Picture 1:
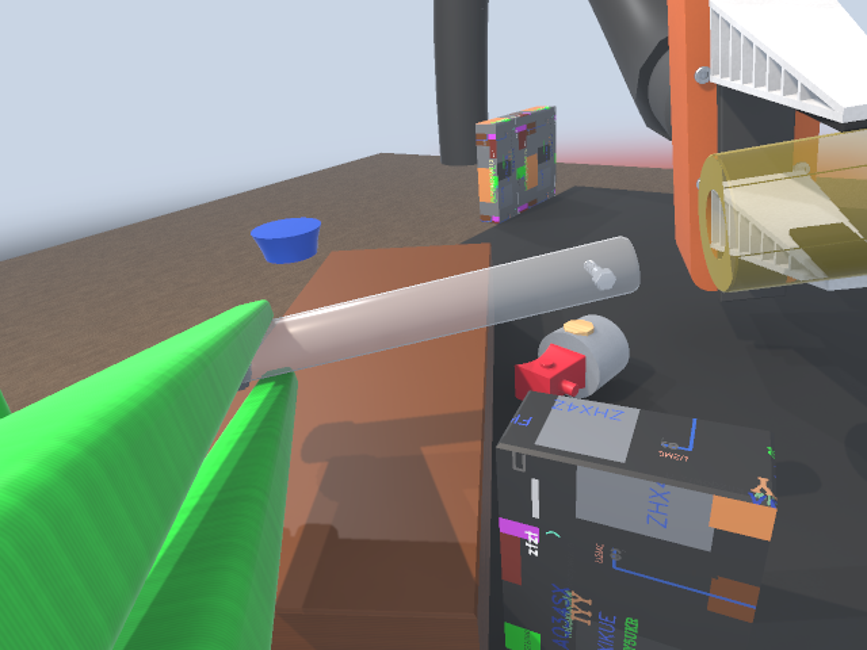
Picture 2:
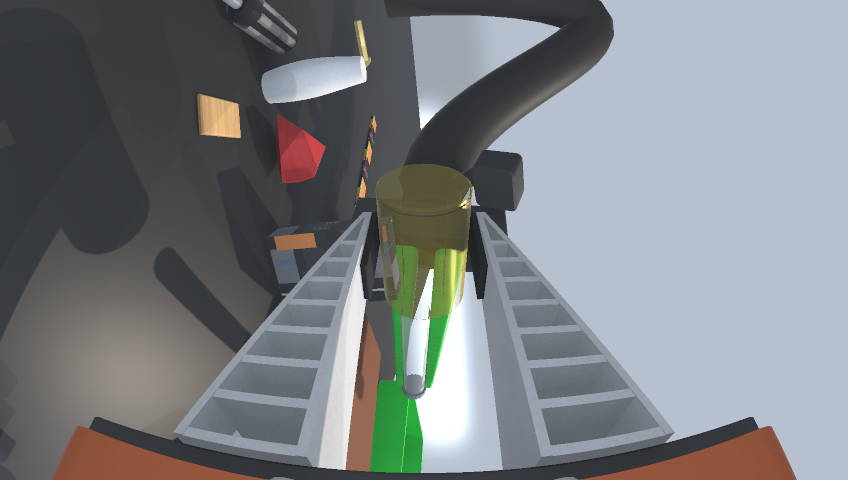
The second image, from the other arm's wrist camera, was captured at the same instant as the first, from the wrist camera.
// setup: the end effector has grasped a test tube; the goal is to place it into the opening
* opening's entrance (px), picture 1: (715, 224)
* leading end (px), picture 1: (630, 263)
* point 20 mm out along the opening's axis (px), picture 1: (611, 240)
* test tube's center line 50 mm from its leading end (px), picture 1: (389, 320)
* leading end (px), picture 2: (415, 310)
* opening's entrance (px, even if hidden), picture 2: (423, 290)
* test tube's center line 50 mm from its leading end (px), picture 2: (414, 362)
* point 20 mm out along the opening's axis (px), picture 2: (423, 327)
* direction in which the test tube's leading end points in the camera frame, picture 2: [0.03, -0.68, -0.74]
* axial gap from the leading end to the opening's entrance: 17.3 mm
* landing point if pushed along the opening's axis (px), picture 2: (415, 279)
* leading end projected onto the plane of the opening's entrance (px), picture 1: (724, 250)
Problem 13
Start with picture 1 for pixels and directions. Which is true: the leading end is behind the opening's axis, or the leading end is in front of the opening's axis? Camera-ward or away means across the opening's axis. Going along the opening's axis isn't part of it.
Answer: in front
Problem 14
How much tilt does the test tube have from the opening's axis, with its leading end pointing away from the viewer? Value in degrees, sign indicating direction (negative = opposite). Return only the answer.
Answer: 9
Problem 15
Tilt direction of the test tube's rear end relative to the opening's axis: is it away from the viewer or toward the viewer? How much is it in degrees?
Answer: toward, 9 degrees
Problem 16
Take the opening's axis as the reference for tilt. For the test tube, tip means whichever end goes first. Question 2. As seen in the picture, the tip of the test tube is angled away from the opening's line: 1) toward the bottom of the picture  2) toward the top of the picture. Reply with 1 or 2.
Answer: 2
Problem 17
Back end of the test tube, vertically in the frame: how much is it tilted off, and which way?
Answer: 5°, down
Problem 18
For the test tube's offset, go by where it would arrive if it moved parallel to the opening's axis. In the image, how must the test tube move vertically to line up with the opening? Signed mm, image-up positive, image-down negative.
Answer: +5.2 mm
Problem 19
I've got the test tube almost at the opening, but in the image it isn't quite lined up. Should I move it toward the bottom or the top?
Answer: top
